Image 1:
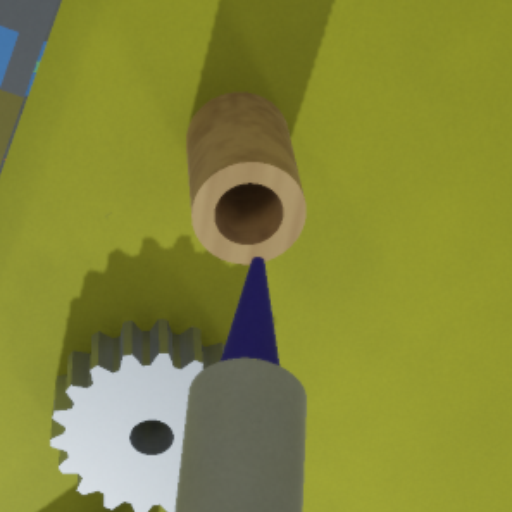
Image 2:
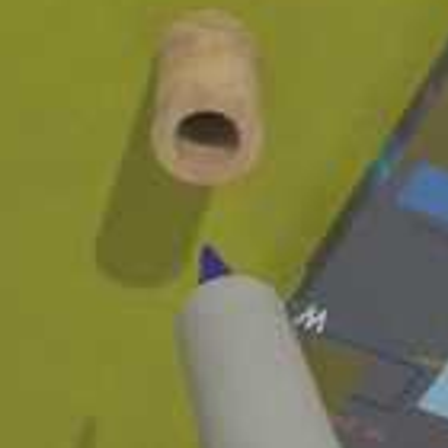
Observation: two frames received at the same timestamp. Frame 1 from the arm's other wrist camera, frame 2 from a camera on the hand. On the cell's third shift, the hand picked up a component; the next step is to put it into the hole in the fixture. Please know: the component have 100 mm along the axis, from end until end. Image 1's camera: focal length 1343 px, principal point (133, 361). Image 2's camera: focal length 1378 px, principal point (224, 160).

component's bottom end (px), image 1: (258, 261)
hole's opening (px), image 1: (248, 214)
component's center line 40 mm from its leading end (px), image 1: (241, 469)
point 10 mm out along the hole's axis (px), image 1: (253, 242)
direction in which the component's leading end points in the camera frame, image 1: [0.12, -0.74, 0.67]
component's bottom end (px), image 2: (207, 250)
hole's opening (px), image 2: (207, 139)
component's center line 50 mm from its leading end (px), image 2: (255, 405)
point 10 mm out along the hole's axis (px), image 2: (206, 171)
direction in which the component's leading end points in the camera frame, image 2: [-0.14, -0.34, 0.93]
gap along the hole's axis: 25.5 mm
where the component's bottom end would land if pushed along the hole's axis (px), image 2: (208, 163)
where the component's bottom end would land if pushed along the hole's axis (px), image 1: (246, 186)
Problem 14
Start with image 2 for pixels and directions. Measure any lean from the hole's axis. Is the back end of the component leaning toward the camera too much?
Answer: Yes
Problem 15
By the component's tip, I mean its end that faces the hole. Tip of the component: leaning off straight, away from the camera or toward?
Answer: Away
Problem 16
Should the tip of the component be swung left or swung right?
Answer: It should be swung right.
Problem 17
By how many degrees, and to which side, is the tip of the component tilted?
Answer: 7° to the left
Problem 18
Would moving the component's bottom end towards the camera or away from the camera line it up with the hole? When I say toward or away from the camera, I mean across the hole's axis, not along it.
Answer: towards
